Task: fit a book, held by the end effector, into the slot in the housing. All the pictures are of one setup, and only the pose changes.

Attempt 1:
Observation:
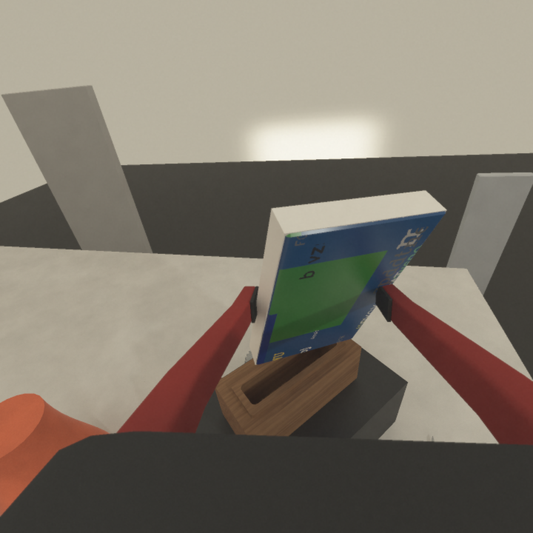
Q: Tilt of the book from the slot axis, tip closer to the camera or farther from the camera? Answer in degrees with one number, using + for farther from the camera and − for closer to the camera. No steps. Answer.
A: 15

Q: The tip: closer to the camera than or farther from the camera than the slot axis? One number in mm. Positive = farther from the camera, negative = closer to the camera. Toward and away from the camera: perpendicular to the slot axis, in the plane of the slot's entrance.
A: 11.6

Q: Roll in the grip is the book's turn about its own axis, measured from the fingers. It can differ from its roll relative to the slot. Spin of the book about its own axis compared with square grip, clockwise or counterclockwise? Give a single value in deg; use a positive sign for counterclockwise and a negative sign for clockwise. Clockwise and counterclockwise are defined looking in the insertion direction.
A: 21

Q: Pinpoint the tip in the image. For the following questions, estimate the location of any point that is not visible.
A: [302, 341]

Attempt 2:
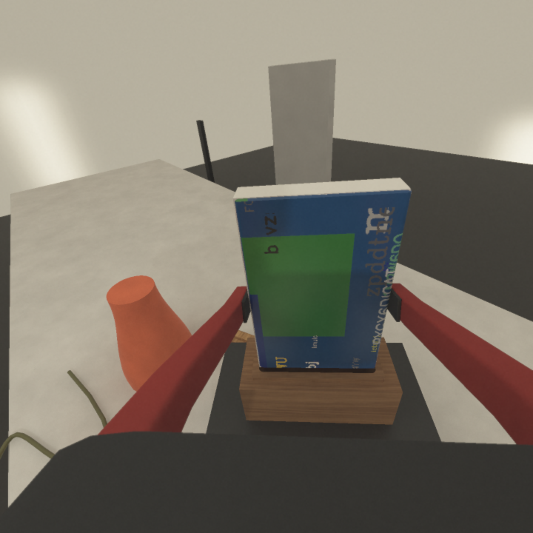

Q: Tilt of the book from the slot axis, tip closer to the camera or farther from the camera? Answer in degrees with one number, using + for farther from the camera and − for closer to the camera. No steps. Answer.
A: 0

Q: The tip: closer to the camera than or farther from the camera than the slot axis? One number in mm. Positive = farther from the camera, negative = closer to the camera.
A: 0.0

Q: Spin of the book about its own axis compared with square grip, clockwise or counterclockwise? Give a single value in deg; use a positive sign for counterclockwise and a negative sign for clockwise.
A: 0

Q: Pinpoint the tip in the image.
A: [315, 358]

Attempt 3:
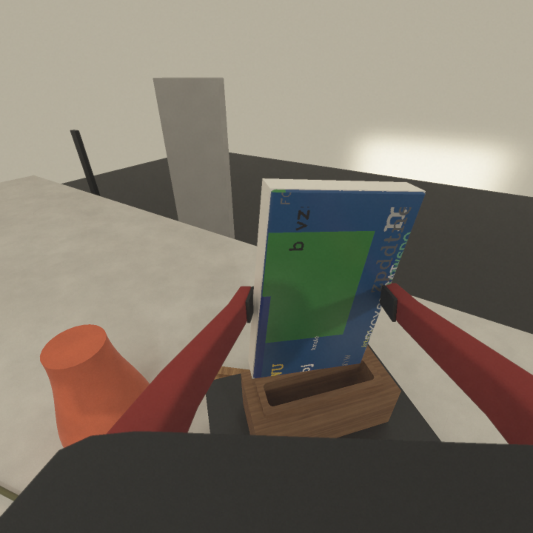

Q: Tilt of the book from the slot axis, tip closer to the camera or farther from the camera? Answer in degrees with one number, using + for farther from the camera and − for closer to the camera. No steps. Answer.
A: -3

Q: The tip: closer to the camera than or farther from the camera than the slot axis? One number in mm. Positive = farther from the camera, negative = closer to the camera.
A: 1.1

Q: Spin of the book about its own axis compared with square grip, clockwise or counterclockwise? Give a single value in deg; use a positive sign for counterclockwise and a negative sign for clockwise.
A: 18

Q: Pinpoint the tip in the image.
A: [305, 361]

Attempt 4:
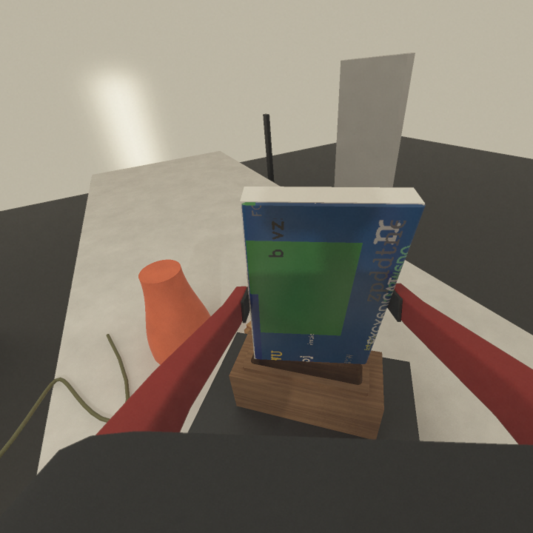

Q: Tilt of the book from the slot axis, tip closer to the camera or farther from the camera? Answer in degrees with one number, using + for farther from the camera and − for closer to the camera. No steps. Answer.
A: 6

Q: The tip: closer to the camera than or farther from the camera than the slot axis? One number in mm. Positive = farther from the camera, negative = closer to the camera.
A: 3.6

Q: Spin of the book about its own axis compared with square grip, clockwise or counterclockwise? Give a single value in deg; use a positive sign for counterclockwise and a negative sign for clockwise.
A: 0

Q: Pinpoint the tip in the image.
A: [309, 352]

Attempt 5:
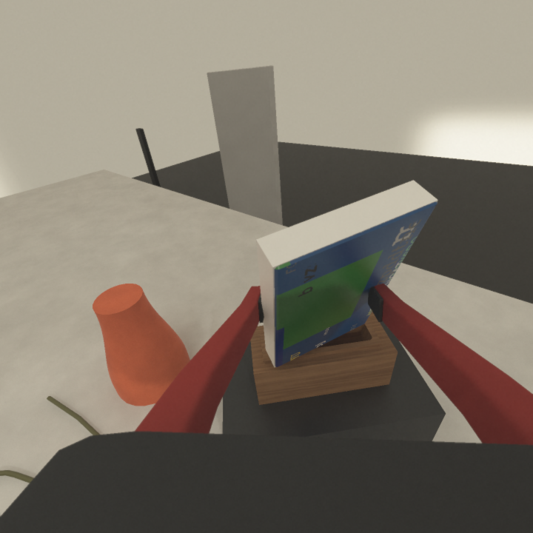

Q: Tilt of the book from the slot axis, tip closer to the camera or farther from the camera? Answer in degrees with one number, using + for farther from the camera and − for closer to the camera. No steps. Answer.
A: 19

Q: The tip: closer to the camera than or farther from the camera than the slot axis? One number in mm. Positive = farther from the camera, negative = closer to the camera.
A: -3.3

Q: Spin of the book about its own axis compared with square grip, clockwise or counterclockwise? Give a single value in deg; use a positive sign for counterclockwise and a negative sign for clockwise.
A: 28

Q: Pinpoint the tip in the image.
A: [316, 335]

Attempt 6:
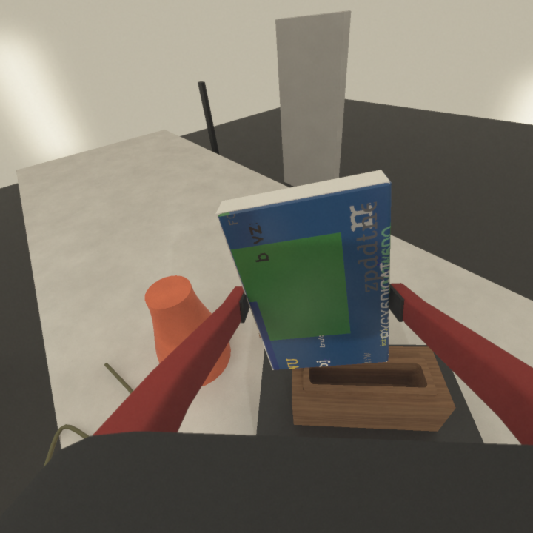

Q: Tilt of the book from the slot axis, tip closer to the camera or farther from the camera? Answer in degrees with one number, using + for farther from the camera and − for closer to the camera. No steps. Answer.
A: -2

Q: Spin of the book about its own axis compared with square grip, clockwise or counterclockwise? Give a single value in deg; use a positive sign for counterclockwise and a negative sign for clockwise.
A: 0

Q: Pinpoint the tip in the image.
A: [327, 356]

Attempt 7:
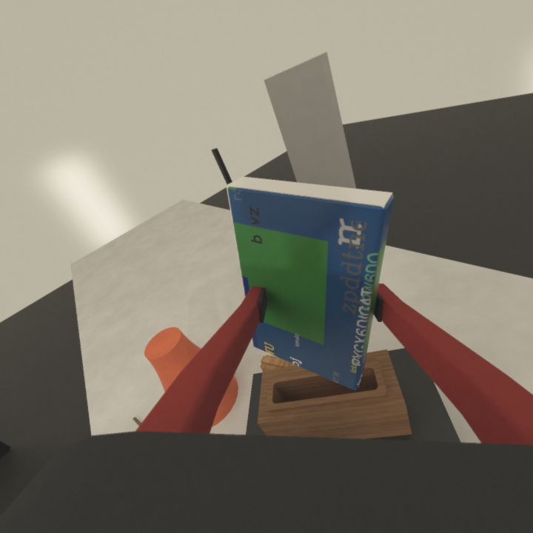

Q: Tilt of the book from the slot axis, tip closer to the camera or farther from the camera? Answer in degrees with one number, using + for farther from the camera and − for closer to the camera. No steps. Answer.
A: 5

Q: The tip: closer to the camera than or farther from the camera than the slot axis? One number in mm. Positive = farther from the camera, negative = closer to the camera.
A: 1.9

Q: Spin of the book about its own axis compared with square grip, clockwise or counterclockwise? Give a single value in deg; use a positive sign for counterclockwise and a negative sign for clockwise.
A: -27

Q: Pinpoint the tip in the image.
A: [304, 358]

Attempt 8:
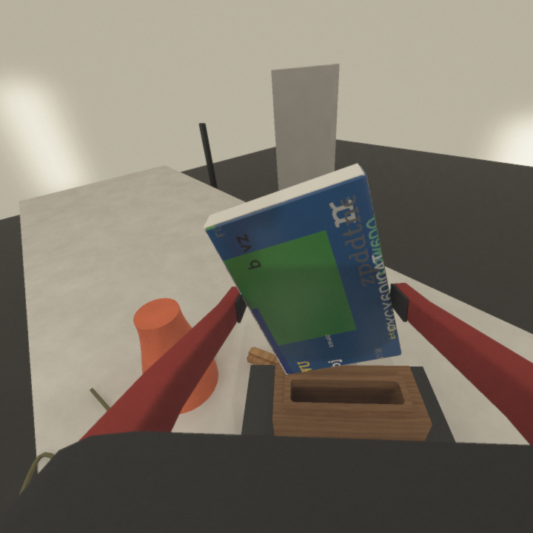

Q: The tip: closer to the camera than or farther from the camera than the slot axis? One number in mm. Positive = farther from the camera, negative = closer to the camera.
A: 6.2

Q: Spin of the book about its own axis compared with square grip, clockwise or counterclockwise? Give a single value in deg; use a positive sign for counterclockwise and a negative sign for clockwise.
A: 0

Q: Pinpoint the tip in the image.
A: [339, 356]
